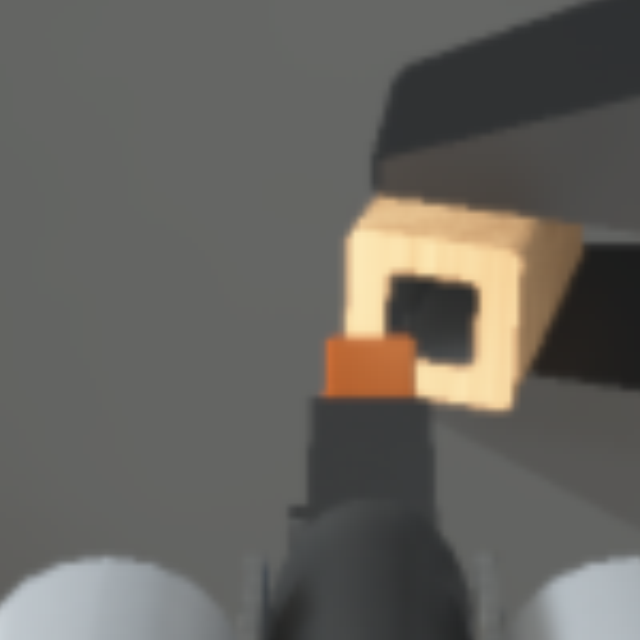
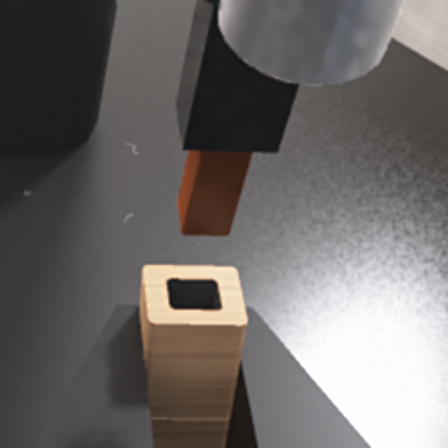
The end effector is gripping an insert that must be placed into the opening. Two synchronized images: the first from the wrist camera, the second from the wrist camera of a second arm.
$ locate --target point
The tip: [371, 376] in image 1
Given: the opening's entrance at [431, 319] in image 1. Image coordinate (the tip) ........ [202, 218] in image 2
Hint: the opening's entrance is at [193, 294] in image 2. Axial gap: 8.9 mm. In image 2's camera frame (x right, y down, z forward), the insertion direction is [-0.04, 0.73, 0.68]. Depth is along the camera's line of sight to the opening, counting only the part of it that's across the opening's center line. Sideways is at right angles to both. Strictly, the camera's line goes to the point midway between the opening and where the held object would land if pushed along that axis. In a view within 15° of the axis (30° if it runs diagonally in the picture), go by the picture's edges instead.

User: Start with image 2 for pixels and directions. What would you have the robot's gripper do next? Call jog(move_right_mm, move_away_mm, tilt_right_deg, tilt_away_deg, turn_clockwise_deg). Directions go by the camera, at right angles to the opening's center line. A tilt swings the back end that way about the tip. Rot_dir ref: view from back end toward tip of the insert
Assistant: jog(0.2, -1.5, -5, 14, 2)
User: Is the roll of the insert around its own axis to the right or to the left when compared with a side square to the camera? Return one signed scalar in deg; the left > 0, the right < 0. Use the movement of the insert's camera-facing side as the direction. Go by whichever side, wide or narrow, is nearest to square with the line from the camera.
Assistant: -16.8
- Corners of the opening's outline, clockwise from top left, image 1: [386, 269], [480, 282], [475, 370], [383, 356]
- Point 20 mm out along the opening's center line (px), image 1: [345, 469]
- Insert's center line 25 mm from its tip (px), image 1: [371, 587]
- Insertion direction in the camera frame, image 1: [0.26, -0.28, 0.93]
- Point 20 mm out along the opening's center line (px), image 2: [216, 130]
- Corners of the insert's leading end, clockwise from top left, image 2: [176, 199], [223, 200], [229, 237], [181, 236]
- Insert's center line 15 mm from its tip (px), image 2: [230, 110]
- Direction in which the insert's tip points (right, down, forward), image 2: [-0.08, 0.53, 0.84]
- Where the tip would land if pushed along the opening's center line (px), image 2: [193, 286]
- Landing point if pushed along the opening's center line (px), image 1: [407, 314]
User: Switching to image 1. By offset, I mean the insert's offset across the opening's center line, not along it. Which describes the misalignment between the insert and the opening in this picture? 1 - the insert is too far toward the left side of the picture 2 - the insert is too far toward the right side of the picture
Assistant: 1
